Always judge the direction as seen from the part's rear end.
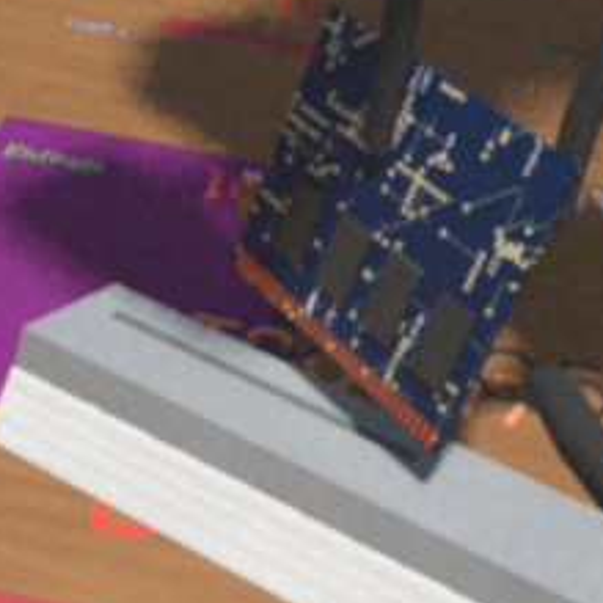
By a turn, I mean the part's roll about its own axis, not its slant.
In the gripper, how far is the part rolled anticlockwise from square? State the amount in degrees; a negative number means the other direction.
-10
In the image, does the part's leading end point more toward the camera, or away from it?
away
